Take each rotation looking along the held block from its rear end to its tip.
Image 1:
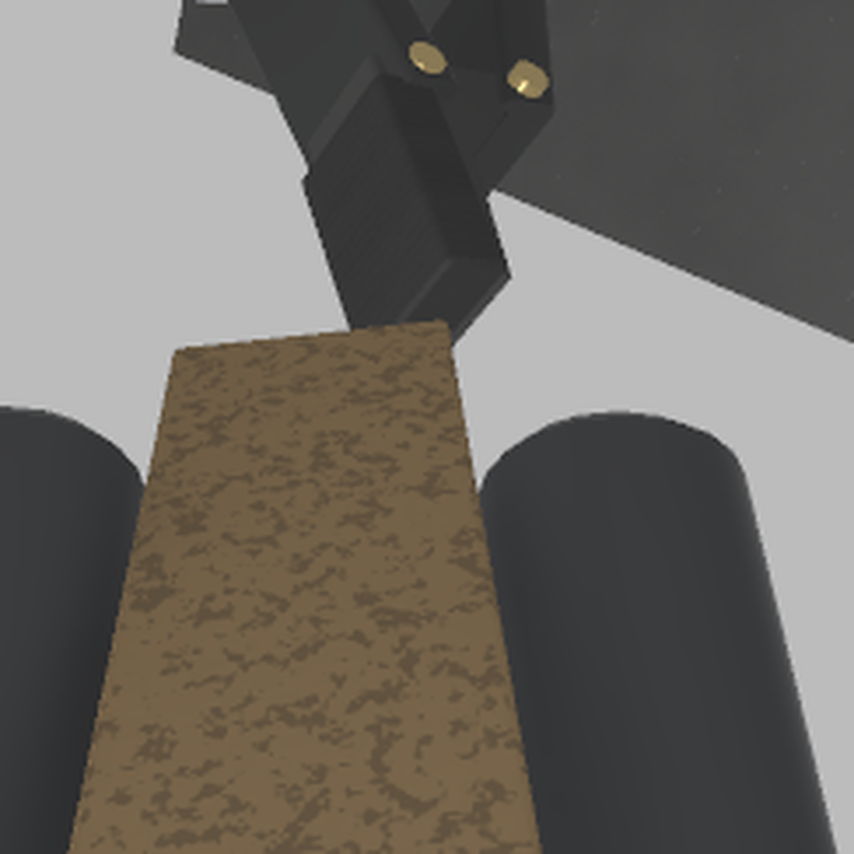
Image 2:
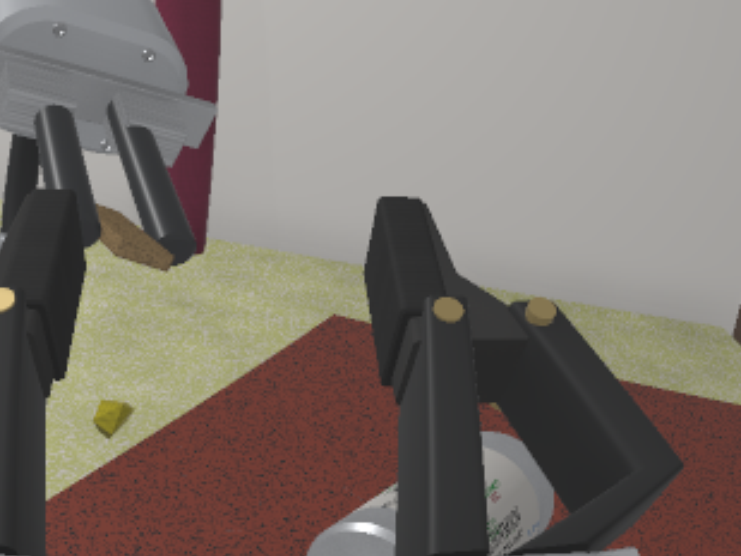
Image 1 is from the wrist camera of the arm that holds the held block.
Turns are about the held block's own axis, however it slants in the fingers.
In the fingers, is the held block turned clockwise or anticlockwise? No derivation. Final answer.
anticlockwise
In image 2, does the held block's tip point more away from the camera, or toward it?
toward
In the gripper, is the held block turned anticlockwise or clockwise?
anticlockwise
